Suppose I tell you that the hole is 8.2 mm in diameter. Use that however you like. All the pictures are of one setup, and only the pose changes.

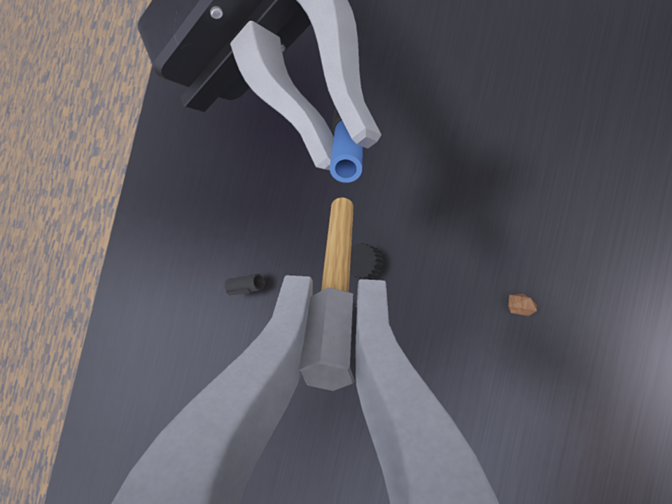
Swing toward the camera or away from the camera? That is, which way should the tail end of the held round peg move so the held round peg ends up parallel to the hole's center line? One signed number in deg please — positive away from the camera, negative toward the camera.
0.0
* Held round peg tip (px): (342, 206)
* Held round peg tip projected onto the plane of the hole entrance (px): (345, 168)

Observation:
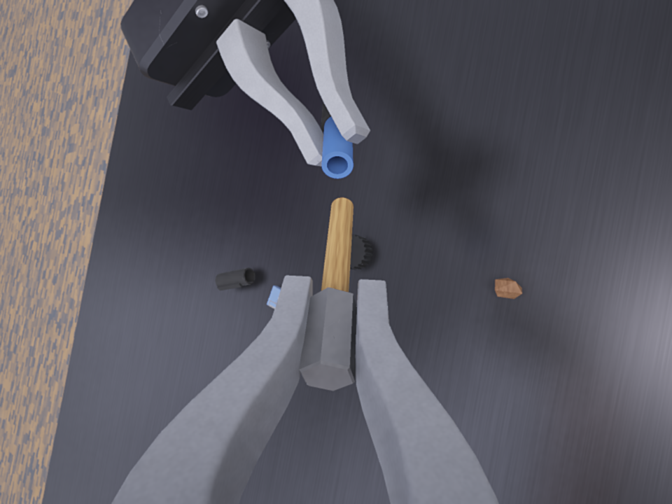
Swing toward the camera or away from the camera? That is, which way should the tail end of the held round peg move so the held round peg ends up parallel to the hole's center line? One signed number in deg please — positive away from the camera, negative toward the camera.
1.6
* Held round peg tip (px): (342, 206)
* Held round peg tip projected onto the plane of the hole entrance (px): (342, 160)

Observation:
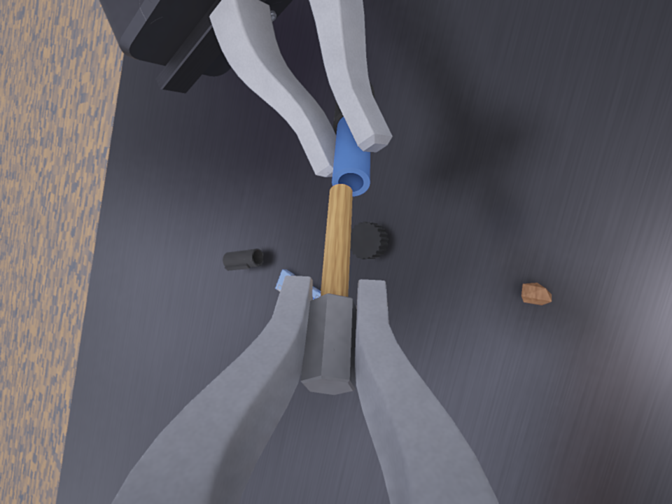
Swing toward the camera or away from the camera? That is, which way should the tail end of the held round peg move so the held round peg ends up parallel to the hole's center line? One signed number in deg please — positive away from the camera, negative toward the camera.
-2.1
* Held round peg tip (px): (341, 192)
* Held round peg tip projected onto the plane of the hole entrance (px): (341, 187)

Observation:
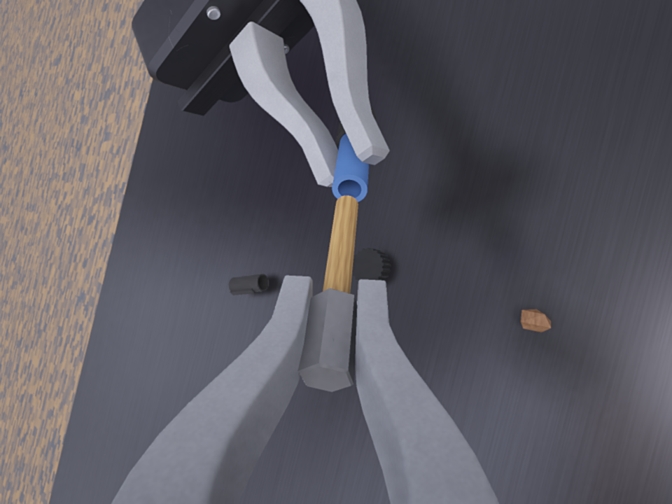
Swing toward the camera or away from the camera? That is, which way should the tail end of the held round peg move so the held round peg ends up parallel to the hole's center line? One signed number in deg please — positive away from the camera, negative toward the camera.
0.1
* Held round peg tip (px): (347, 204)
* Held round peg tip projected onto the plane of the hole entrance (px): (349, 189)

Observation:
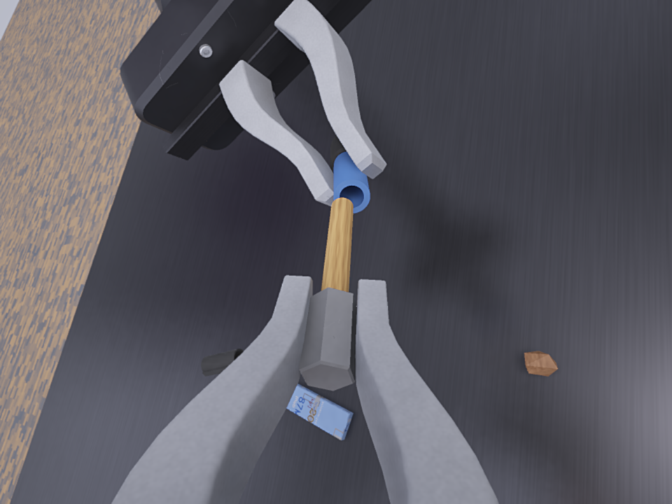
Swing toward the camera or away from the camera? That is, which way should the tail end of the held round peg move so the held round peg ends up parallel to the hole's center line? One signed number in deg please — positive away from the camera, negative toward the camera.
-11.7
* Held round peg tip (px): (342, 206)
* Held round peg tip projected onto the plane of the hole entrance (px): (342, 205)

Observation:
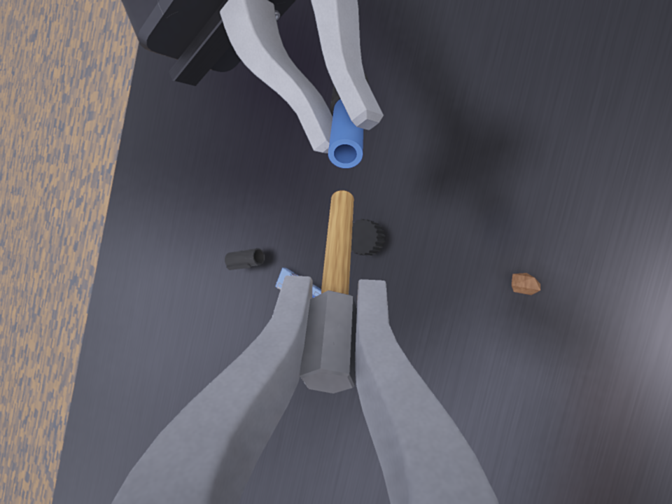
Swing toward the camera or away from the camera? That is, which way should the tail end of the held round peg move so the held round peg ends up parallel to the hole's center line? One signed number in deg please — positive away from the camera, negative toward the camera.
0.0
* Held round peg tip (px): (342, 199)
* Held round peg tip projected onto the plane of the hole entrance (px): (345, 162)

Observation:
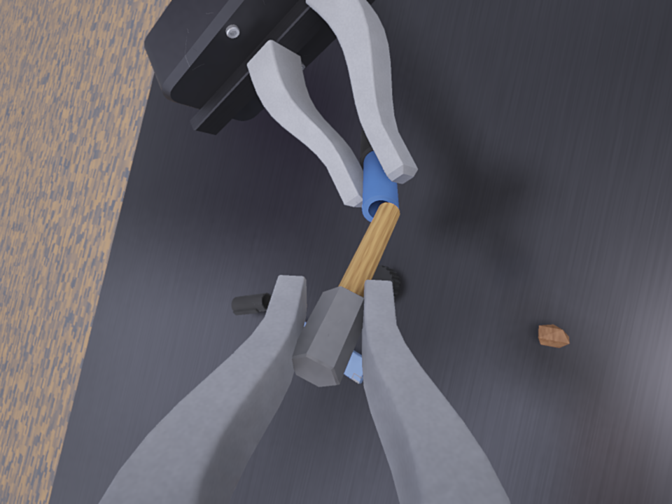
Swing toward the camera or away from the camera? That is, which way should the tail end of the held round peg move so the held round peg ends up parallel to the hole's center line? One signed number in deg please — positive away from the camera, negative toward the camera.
2.0
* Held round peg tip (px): (389, 211)
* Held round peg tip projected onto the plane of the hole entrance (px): (388, 208)

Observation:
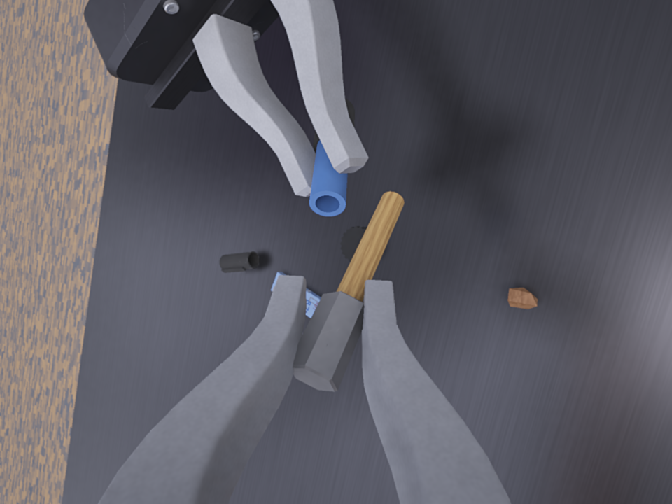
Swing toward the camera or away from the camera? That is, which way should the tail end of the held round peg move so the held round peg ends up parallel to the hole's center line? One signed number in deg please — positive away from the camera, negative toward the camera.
0.3
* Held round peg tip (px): (393, 200)
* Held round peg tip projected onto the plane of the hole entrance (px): (392, 195)
